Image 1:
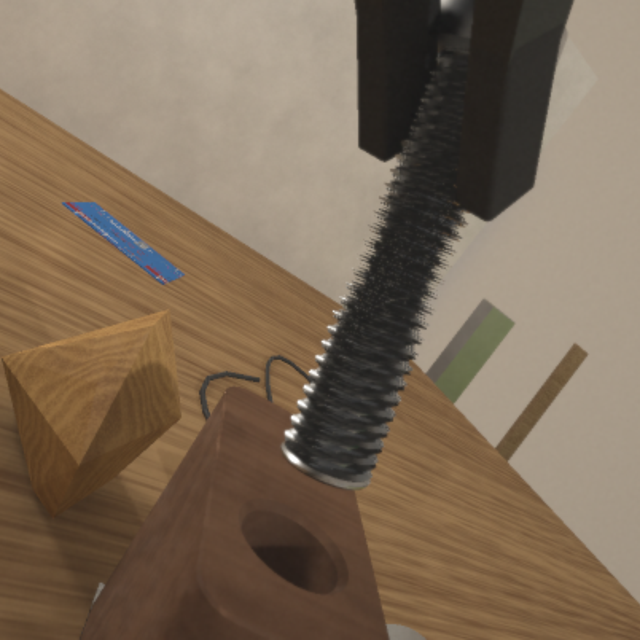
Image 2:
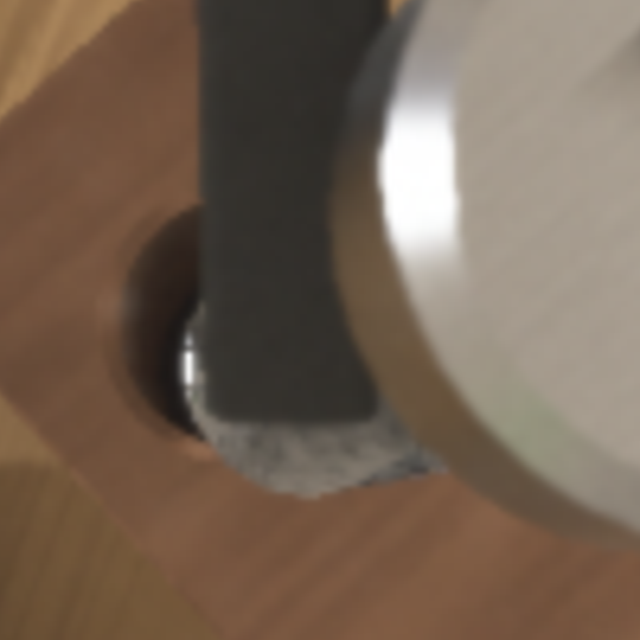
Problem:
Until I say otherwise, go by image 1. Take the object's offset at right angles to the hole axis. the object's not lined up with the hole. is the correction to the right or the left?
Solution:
to the right
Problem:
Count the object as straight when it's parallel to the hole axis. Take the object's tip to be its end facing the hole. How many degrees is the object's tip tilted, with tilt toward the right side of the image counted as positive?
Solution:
10°
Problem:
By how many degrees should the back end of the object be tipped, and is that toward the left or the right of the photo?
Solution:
10°, toward the right.
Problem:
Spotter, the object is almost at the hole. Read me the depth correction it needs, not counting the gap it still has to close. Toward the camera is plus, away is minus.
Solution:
+7 mm
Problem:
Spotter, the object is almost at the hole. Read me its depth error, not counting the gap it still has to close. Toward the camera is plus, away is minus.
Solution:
-7 mm
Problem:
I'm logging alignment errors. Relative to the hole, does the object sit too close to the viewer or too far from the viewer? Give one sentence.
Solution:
It sits too far from the viewer.
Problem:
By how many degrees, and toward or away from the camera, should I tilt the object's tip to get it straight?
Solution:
3 degrees, away from the camera.
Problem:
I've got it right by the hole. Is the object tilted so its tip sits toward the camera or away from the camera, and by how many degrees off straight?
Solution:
Tip toward the camera, 3°
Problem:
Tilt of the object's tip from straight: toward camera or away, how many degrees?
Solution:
Toward, 3°
